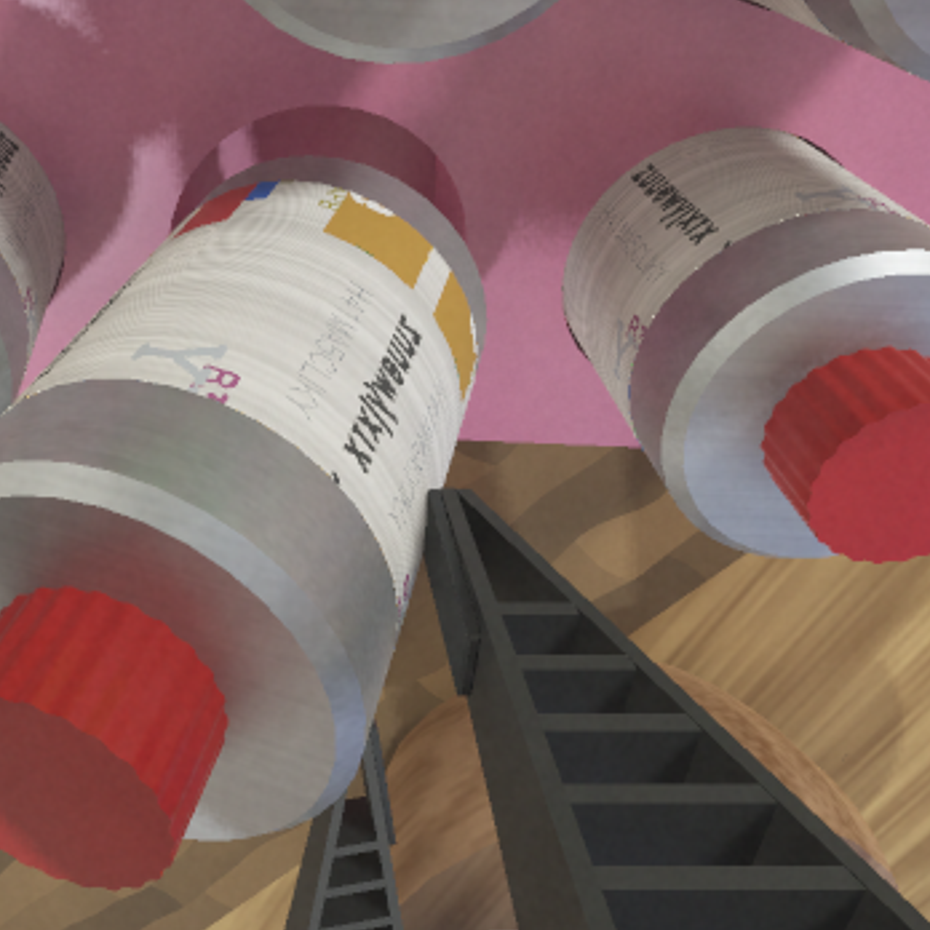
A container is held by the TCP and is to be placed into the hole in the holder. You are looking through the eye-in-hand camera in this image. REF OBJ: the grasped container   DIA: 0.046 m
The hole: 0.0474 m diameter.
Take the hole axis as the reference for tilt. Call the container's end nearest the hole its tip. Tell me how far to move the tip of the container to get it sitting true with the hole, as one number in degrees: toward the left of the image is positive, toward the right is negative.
20°
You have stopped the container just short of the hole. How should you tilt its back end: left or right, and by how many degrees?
Right, 20°
